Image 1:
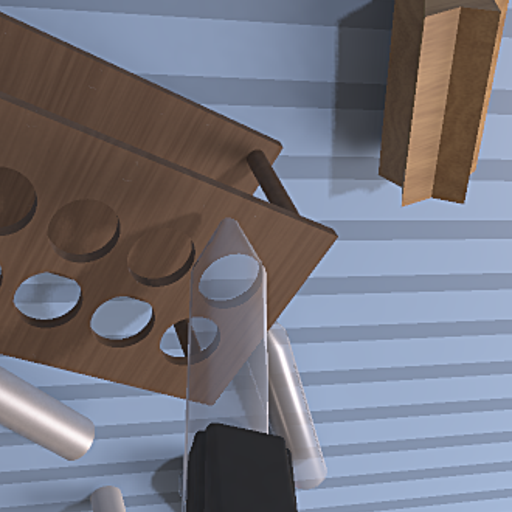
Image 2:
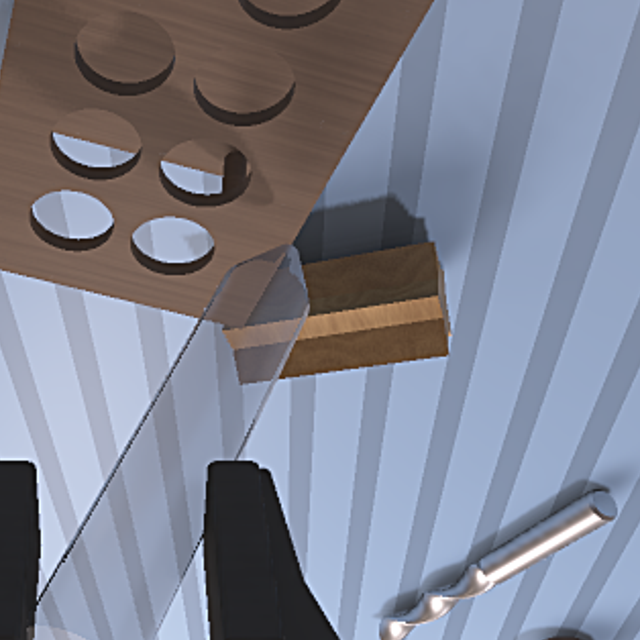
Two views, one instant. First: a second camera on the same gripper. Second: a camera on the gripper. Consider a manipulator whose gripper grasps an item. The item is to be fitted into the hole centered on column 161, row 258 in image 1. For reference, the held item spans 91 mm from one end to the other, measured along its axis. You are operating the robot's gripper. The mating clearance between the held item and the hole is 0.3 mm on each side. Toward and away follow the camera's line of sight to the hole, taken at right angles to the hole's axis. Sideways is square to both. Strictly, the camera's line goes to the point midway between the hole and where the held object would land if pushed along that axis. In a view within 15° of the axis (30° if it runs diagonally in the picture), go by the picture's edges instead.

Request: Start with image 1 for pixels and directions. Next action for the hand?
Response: Tilt the item's back end 19 degrees right and 7 degrees toward the camera, pivoting on its leading end. Shift the item 16.2 mm left and 7.3 mm away from the camera. Then push it straight in.
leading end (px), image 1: (228,224)
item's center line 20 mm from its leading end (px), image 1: (227,300)
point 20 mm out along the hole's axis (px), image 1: (182,314)
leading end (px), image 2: (287,253)
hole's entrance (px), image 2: (204,174)
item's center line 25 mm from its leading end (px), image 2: (242,340)
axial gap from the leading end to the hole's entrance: 8.6 mm
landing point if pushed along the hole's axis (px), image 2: (289,217)
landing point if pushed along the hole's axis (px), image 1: (217,202)
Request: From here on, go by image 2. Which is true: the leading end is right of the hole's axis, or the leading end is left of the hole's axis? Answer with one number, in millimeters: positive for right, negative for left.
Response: 14.9
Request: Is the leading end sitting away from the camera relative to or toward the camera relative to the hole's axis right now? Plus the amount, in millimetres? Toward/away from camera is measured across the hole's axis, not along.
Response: away, 9.7 mm
